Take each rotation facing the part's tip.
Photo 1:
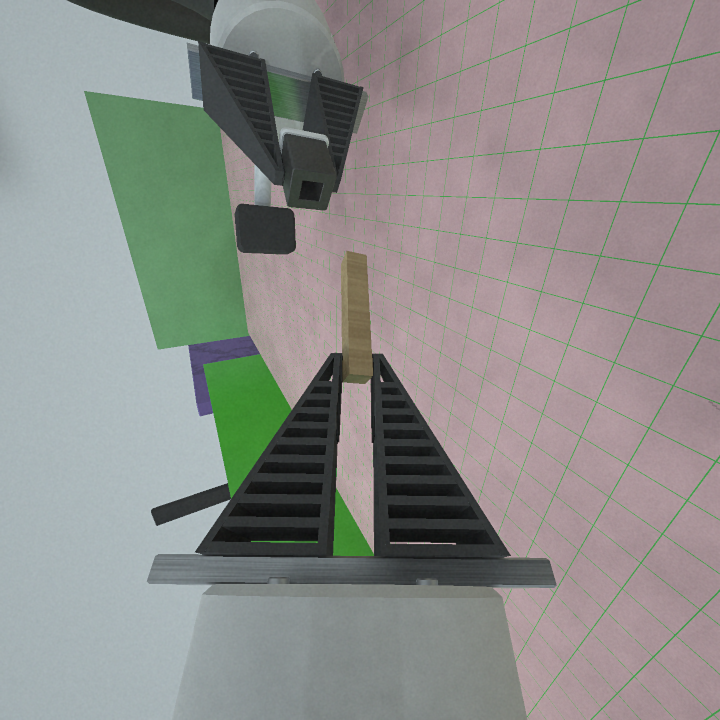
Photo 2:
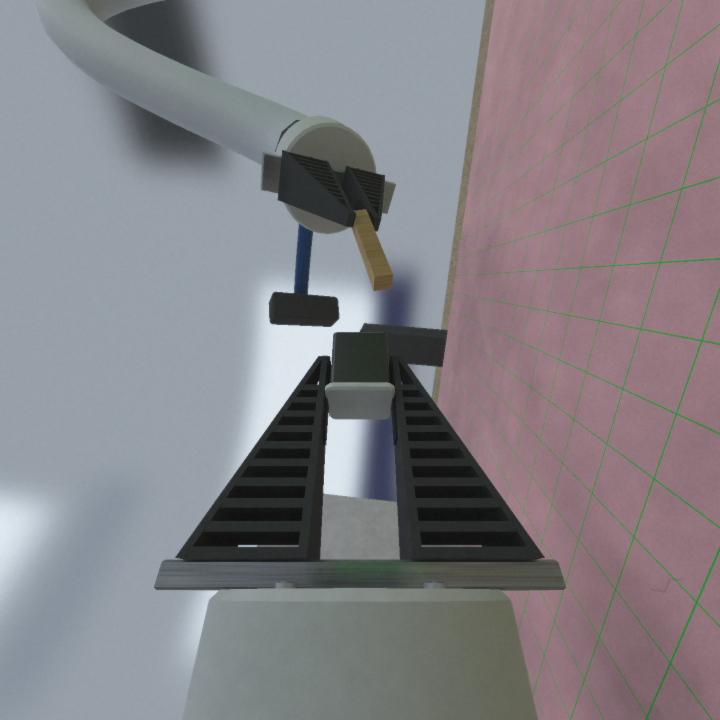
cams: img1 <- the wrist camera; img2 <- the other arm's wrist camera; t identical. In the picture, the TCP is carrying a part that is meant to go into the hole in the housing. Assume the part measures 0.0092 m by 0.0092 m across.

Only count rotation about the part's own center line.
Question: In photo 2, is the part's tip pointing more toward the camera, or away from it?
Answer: Toward

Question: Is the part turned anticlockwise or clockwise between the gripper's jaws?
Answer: Anticlockwise
